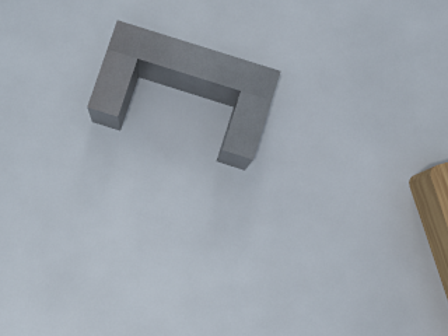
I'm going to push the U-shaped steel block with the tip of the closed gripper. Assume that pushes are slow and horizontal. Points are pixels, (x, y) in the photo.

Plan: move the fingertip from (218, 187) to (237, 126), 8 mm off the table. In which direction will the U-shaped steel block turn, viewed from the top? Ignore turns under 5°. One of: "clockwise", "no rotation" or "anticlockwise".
anticlockwise
